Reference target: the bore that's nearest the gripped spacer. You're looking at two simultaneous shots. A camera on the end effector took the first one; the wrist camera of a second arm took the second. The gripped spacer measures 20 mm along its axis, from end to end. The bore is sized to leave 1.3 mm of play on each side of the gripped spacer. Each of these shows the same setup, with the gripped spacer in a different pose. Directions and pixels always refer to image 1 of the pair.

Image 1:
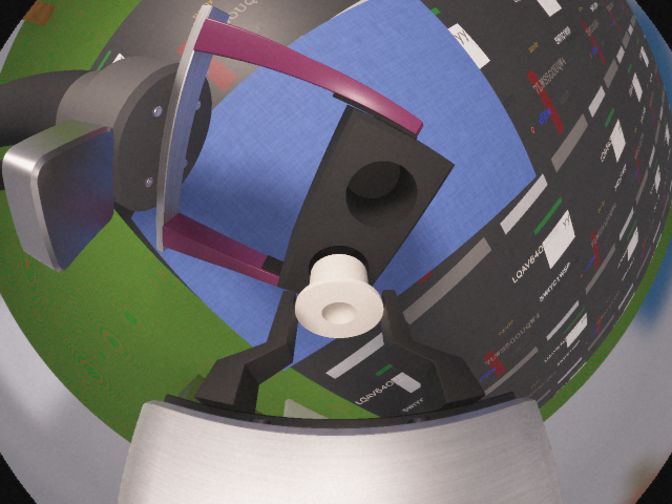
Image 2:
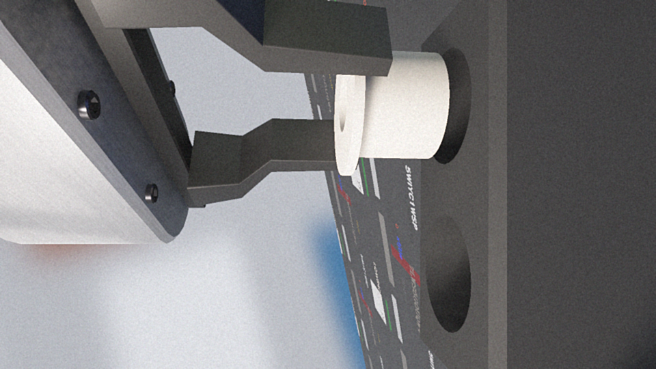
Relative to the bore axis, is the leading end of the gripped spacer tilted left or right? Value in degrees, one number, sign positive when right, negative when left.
0
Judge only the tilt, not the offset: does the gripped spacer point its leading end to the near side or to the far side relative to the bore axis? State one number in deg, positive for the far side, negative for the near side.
0
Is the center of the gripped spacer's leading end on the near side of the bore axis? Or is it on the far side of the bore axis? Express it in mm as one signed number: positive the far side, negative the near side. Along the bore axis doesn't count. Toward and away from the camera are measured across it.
0

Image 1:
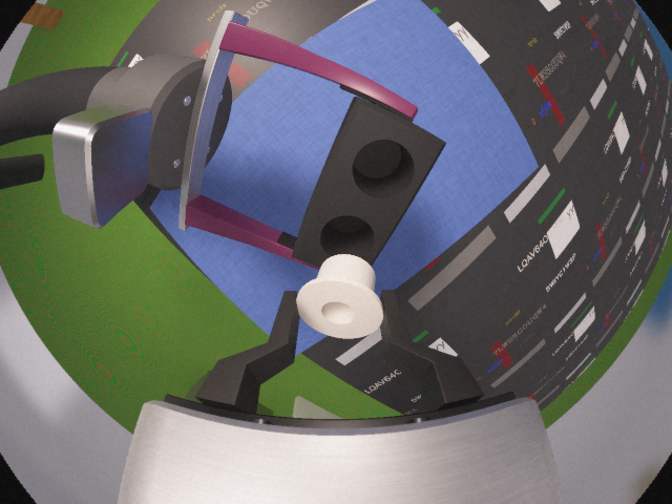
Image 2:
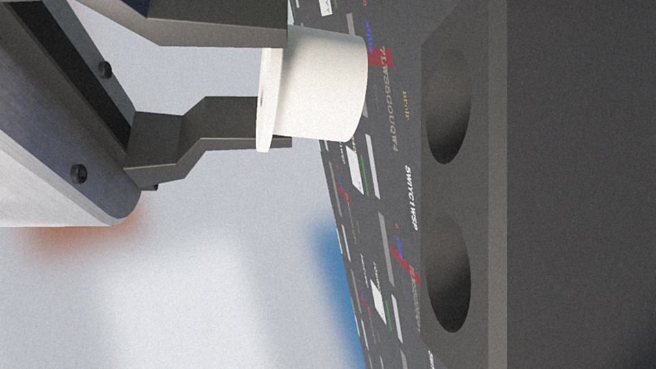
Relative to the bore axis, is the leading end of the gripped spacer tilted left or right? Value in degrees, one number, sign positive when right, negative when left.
9
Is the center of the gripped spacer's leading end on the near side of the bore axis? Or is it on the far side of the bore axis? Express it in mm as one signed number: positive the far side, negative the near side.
4

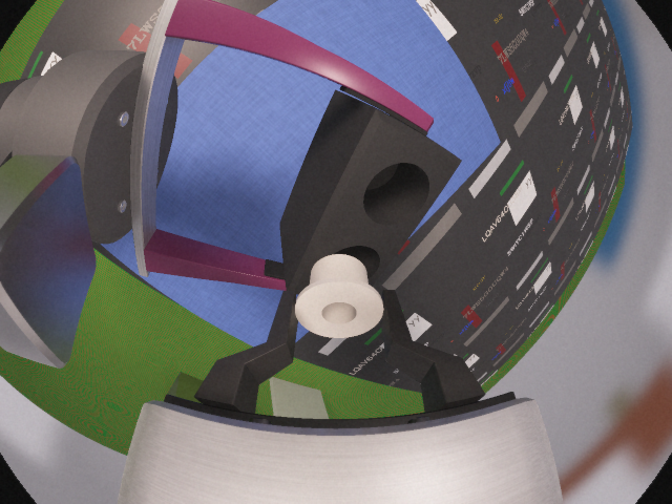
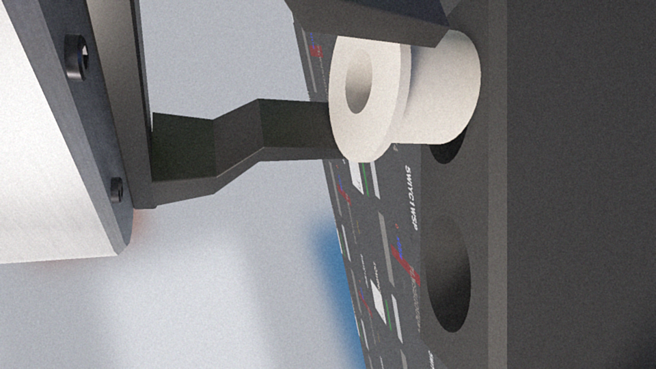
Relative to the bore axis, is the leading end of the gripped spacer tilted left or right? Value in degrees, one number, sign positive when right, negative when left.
11
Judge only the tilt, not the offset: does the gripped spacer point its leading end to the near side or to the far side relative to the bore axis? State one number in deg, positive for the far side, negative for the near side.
11

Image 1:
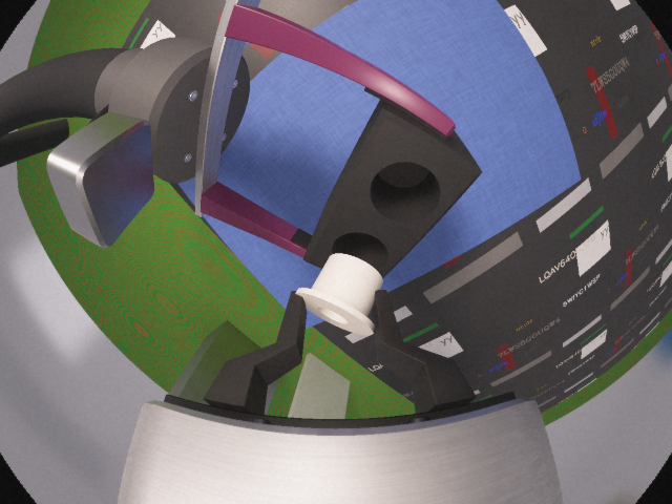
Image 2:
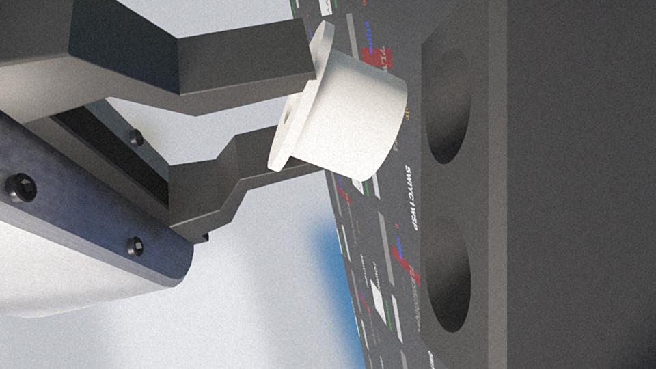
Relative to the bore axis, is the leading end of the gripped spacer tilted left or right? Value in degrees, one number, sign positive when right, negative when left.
14
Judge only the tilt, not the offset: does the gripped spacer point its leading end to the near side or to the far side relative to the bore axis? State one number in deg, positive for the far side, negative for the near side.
-15
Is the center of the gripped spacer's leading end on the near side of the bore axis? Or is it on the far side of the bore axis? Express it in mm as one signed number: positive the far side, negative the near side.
-7
